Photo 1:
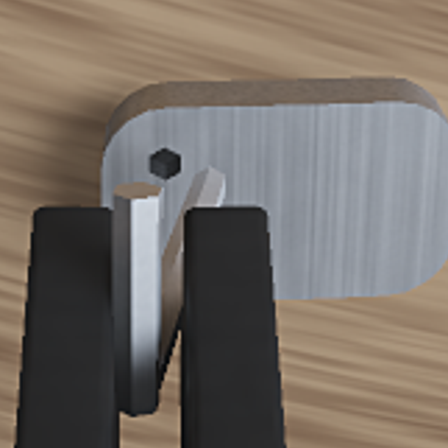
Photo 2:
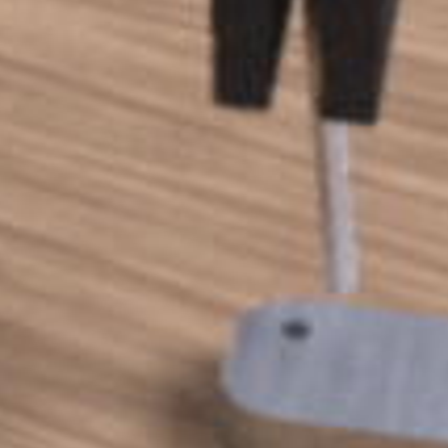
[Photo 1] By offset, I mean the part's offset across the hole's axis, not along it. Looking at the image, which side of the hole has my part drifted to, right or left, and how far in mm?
Right, 5.2 mm
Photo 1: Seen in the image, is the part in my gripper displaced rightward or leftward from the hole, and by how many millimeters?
Rightward, 5.2 mm
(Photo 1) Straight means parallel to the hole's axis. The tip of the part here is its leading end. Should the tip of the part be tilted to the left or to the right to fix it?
The tip should be tilted to the left.
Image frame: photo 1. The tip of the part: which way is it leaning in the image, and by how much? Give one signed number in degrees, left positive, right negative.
-9°
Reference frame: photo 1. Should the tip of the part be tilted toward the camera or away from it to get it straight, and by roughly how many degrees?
Toward the camera, 6°
